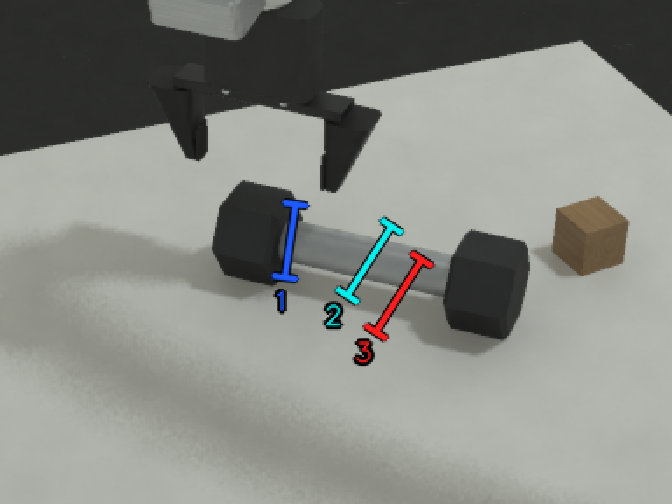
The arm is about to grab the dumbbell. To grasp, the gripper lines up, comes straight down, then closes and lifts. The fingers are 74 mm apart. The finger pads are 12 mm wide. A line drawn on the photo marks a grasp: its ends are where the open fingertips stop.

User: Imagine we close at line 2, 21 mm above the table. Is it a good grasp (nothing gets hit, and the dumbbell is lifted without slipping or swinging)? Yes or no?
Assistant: Yes
